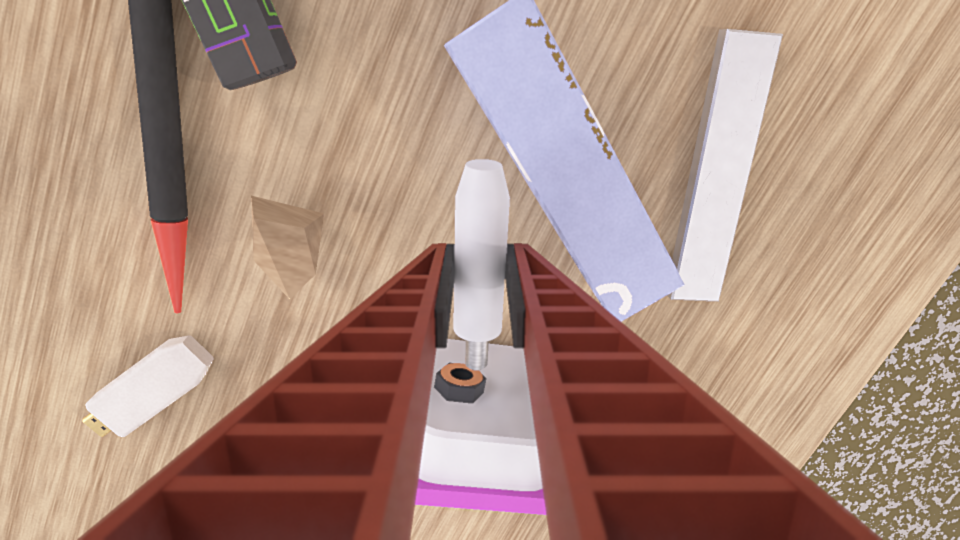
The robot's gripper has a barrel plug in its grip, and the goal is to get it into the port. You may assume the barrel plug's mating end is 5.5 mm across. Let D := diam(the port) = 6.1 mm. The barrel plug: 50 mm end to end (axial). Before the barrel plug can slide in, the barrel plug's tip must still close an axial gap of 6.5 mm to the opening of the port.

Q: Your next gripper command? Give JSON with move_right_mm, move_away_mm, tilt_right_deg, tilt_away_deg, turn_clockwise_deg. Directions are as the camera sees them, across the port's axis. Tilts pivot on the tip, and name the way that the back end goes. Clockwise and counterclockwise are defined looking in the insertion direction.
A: {"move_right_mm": -3.2, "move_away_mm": 5.9, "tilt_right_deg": 7, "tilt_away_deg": 9, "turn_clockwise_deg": 0}
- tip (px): [476, 365]
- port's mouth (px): [461, 374]
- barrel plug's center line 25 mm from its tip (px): [479, 275]
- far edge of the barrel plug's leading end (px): [476, 360]
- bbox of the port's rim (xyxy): [450, 368, 473, 380]
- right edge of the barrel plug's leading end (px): [484, 366]
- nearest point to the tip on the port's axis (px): [465, 351]
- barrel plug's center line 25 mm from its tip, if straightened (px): [493, 270]
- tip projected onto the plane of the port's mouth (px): [472, 388]
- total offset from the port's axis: 7 mm
